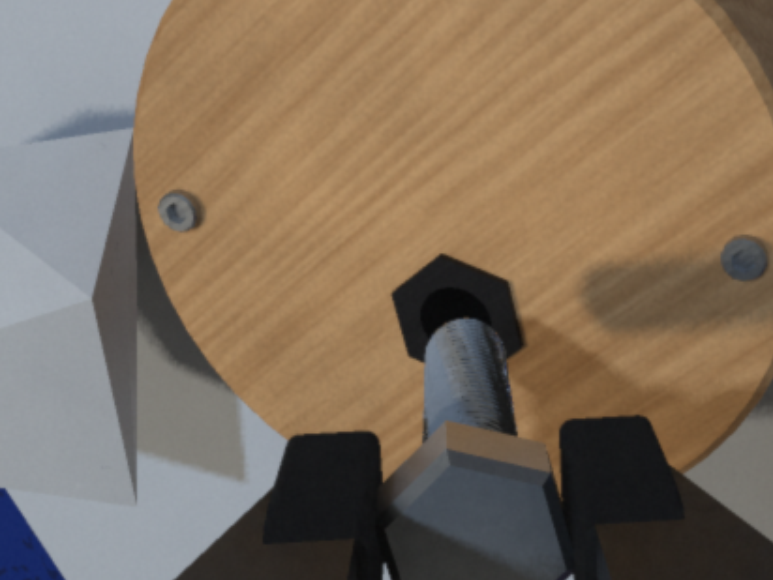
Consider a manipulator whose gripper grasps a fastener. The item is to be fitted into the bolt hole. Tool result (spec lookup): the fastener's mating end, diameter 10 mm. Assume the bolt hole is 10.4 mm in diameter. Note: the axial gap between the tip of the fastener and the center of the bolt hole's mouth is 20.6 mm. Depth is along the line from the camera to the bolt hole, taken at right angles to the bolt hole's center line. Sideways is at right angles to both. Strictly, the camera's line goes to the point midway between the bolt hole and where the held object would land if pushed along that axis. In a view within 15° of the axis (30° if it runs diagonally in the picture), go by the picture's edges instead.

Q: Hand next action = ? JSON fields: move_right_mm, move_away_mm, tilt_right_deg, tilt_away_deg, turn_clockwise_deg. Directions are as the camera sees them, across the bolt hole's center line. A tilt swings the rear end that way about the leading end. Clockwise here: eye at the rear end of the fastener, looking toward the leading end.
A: {"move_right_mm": -3.5, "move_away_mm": 10.1, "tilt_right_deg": -9, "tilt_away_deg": 22, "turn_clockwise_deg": 0}
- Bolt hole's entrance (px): [455, 321]
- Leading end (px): [465, 355]
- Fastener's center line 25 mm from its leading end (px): [468, 418]
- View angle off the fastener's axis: 15.5 degrees
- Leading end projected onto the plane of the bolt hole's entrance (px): [512, 283]
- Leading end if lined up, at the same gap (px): [404, 395]
